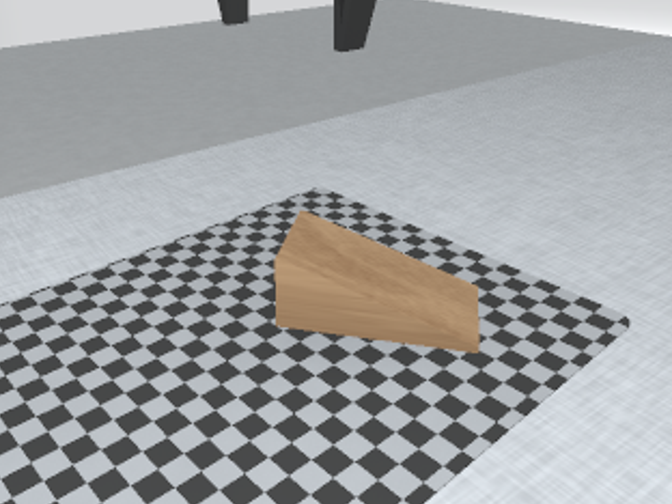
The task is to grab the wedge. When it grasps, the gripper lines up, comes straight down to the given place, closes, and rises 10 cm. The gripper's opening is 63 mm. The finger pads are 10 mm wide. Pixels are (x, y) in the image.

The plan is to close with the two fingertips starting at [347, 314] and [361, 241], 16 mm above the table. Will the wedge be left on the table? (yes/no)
no
